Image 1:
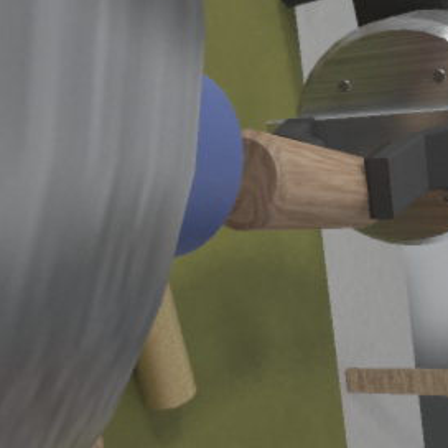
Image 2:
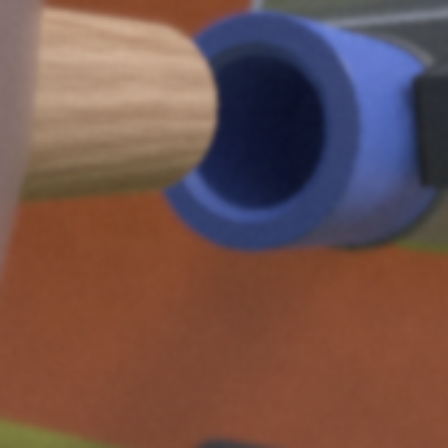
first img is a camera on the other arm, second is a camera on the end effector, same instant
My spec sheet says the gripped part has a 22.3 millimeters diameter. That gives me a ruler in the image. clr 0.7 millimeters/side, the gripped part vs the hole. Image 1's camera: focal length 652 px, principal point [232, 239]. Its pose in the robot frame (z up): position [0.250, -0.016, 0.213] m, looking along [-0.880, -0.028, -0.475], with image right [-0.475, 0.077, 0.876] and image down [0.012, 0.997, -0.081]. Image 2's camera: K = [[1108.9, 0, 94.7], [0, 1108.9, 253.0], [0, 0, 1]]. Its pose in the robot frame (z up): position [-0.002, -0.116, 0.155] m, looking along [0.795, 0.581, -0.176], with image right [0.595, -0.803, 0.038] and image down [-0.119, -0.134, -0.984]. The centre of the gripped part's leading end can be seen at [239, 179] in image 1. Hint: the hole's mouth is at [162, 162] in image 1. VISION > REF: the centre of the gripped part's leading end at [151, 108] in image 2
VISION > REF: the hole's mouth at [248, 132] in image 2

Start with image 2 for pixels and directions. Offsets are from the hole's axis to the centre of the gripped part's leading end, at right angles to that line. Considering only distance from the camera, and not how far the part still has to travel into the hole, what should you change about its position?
Move it closer to the camera
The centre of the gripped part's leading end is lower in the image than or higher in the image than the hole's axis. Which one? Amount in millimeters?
1.8 mm higher
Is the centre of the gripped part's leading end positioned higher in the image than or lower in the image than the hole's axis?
higher
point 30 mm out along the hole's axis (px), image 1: [246, 173]
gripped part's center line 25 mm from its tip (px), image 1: [288, 185]
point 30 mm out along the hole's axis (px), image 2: [137, 121]
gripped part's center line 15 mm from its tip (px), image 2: [85, 107]
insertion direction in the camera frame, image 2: [0.59, -0.04, 0.81]
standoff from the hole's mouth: 23.8 mm
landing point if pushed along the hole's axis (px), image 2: [237, 118]
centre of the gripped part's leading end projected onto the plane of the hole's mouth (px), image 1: [171, 172]
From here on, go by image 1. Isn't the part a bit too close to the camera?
Yes
